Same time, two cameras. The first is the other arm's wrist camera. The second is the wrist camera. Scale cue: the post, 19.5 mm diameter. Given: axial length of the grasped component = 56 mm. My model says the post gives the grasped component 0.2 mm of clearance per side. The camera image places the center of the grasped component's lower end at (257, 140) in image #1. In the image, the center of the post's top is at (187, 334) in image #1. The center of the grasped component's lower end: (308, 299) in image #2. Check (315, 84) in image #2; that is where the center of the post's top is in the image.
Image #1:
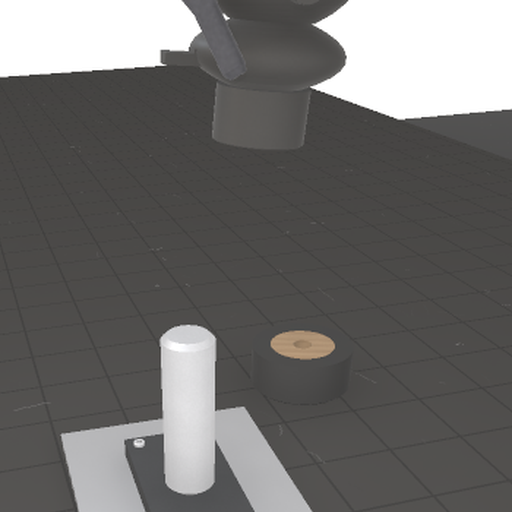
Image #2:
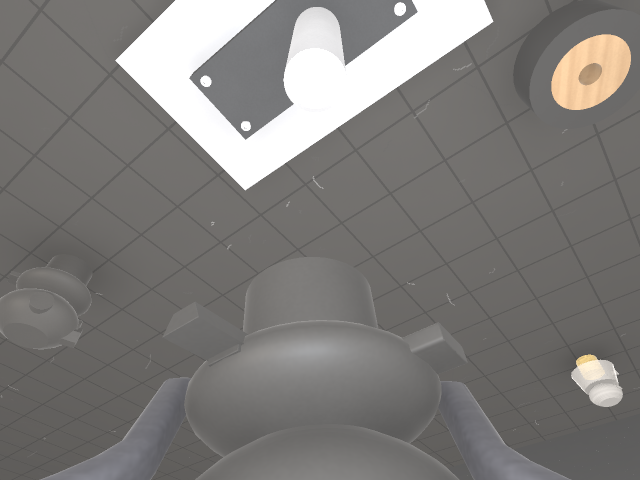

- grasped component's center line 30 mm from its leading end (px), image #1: (270, 27)
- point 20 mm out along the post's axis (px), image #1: (187, 280)
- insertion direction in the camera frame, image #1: [0.03, 0.85, 0.53]
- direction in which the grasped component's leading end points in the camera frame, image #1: [-0.06, 0.87, 0.50]
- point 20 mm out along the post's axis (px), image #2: (314, 109)
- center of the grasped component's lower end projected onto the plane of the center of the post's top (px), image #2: (313, 152)
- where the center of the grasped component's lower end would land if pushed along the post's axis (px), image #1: (250, 344)
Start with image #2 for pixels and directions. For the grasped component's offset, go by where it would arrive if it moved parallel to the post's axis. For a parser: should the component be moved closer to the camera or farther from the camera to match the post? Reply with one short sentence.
It should be moved closer to the camera.
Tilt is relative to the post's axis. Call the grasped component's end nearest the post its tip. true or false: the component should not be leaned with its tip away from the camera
false
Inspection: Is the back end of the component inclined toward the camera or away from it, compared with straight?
The back end is inclined 3.9° away from the camera.
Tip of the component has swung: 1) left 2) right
1
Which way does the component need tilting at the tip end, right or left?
Right
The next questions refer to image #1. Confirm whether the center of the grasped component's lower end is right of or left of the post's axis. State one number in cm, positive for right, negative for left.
2.2
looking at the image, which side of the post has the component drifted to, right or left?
right
